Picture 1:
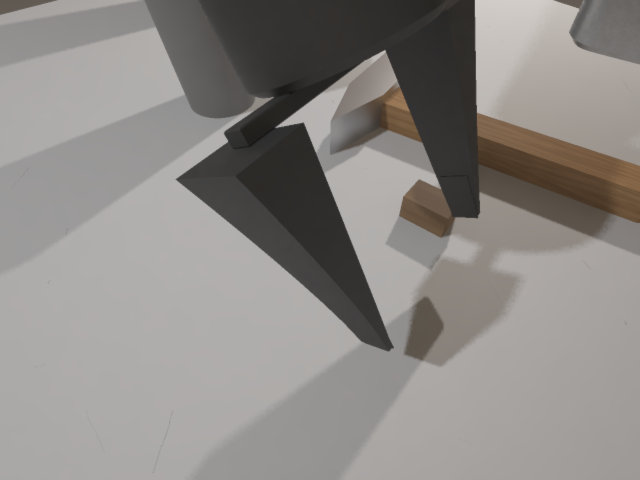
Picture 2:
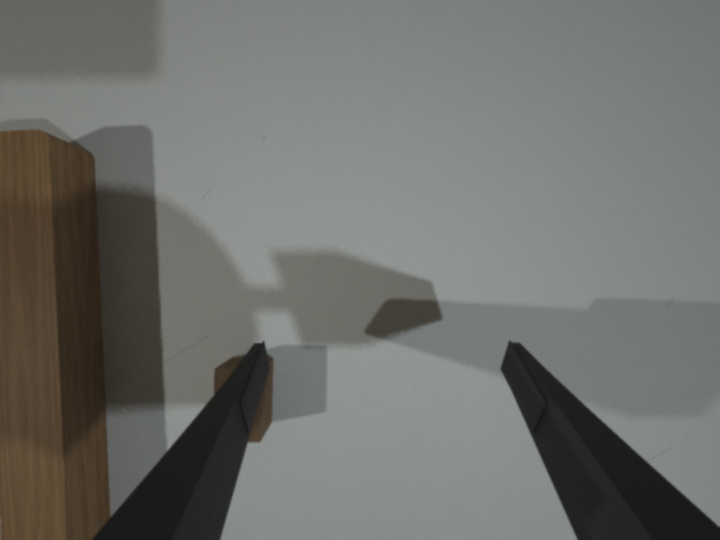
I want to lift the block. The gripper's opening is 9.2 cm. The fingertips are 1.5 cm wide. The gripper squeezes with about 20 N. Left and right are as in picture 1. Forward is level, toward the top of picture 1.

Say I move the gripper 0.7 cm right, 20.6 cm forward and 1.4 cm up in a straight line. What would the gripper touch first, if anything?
Nothing
